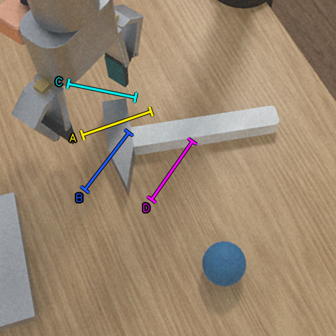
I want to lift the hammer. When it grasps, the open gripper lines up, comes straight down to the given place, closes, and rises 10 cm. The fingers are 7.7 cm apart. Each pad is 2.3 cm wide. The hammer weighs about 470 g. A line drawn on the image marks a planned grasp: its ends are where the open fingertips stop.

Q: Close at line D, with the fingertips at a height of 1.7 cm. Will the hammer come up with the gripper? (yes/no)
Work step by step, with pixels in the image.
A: Open fingertips: (151, 199) and (192, 141)
Way in: a finger hits the hammer at (183, 134).
Answer: no
